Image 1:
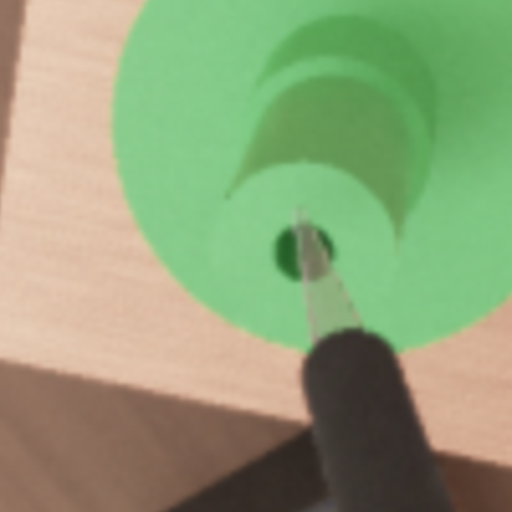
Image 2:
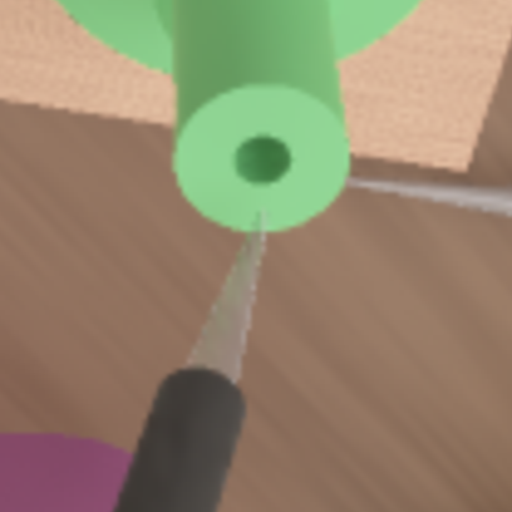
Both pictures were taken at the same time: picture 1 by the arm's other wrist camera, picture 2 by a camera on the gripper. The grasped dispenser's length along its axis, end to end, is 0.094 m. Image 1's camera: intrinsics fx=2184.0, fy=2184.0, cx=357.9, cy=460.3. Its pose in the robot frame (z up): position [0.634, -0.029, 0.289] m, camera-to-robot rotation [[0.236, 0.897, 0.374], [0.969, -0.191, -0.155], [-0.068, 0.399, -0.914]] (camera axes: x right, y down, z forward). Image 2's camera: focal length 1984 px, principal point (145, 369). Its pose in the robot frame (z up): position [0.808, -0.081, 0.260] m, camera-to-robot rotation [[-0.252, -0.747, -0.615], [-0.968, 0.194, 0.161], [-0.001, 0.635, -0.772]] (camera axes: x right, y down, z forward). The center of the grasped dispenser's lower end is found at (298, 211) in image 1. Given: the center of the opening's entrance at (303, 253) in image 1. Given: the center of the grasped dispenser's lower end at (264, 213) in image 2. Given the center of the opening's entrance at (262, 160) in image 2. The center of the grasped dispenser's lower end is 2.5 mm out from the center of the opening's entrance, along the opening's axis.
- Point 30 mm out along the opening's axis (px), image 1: (271, 363)
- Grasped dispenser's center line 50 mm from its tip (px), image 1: (377, 458)
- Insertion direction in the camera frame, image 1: [0.07, -0.40, 0.91]
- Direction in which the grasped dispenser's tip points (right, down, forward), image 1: [-0.14, -0.48, 0.87]
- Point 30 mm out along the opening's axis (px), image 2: (276, 339)
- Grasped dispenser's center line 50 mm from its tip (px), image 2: (168, 502)
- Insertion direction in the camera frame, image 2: [0.00, -0.64, 0.77]
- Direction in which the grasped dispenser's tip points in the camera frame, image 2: [0.21, -0.55, 0.81]
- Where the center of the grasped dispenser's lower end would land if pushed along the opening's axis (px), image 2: (263, 200)
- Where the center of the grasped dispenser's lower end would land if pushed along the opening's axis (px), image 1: (301, 203)
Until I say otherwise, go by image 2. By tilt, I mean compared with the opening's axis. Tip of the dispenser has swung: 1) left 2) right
2
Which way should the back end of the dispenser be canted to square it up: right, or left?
It should be canted right.
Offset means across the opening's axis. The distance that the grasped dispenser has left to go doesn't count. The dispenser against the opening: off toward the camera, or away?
away
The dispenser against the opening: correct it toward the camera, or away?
toward the camera
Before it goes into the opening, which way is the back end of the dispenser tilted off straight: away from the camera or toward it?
The back end is tilted 6° toward the camera.
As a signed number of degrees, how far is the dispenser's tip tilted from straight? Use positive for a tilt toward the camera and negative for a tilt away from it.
-6°
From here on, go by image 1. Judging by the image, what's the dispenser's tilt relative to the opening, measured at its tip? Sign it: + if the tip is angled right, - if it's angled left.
-13°
